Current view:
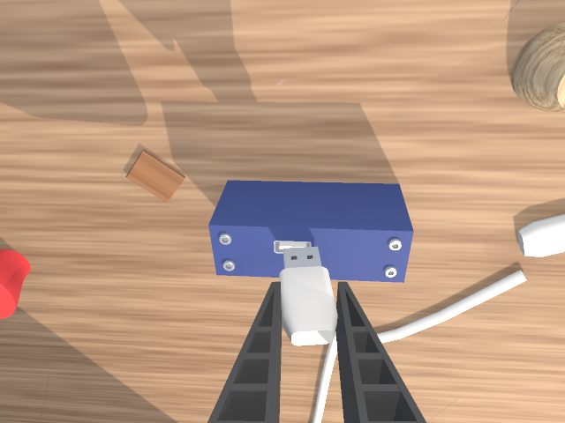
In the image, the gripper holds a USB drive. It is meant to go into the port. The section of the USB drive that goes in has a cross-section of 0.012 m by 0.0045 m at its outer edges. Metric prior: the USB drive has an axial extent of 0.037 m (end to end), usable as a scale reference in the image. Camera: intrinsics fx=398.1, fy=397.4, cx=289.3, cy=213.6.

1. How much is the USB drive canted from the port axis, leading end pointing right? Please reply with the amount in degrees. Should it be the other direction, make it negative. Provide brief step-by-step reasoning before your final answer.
Leading end at (300, 251)
30 mm back along its center line: (309, 318)
If it were straight, that would be at (294, 319)
The difference has a component of 14.9 px right
At about 3.53 px/mm, that's 14.9 / 3.53 = 4.2 mm
Its back end leans asin(4.2 / 30) = 8° that way, so its leading end points left
So: -8

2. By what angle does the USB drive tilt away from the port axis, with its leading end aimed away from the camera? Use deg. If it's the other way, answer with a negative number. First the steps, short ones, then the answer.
If it were straight, the USB drive would be seen about 39° from end-on
It's seen about 39° from end-on
Its back end leans 39 - 39 = 0°
So: 0

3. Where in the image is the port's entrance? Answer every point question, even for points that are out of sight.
(292, 247)

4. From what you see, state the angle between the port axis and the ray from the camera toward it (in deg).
39 degrees

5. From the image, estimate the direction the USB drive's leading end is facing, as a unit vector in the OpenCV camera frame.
[-0.06, -0.55, 0.83]

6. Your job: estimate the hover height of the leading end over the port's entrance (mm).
2.8 mm

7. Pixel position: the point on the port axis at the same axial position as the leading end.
(291, 252)

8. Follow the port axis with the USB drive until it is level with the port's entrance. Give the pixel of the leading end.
(301, 246)

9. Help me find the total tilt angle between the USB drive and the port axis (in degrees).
8 degrees
